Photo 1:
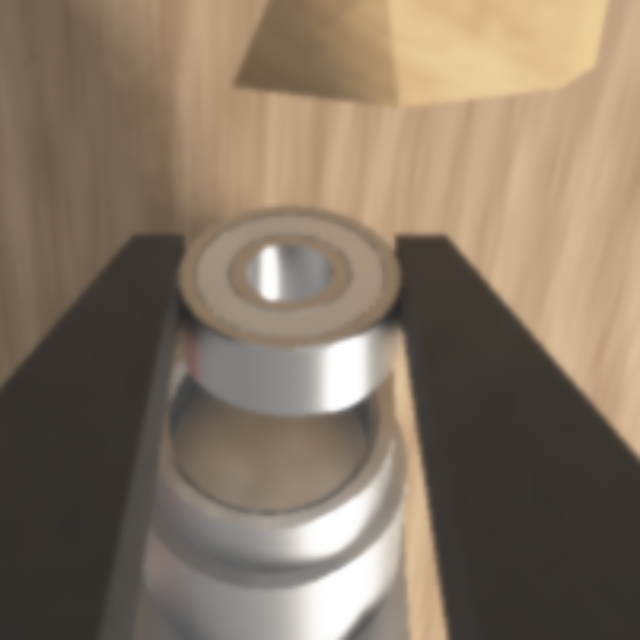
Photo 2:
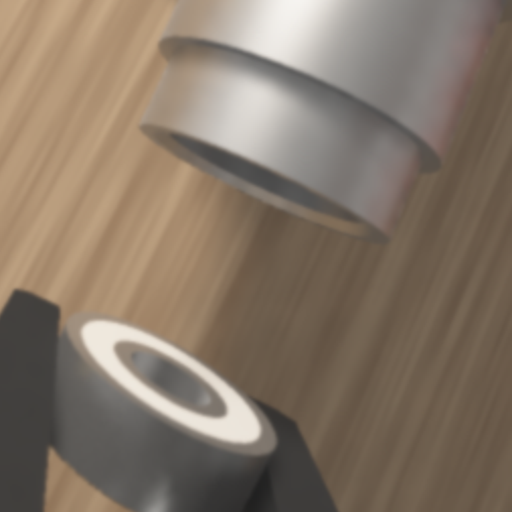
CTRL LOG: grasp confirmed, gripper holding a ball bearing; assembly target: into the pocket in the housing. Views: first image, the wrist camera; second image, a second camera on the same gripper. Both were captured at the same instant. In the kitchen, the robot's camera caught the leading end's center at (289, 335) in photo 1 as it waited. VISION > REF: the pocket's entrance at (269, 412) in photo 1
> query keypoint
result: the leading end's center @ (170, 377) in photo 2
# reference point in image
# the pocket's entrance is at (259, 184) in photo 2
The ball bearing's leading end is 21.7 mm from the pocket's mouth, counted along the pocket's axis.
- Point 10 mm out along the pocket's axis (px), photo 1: (269, 362)
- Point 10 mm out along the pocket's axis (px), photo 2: (222, 270)
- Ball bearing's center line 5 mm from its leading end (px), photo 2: (147, 422)
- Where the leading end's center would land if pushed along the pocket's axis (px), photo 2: (258, 176)
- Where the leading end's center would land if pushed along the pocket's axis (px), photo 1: (288, 449)

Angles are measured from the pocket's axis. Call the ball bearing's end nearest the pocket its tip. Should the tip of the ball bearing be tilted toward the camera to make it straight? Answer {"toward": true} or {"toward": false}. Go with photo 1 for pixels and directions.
{"toward": false}

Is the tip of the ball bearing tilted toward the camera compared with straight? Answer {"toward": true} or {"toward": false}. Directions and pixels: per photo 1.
{"toward": true}

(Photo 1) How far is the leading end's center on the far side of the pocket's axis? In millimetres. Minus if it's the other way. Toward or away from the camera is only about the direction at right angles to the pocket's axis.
-4.8

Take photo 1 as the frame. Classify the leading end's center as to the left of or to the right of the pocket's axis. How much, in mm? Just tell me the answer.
2.2 mm right

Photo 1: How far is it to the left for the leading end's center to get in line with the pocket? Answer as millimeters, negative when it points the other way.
+2.2

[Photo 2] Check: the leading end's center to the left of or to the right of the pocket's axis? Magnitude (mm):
0.5 mm left
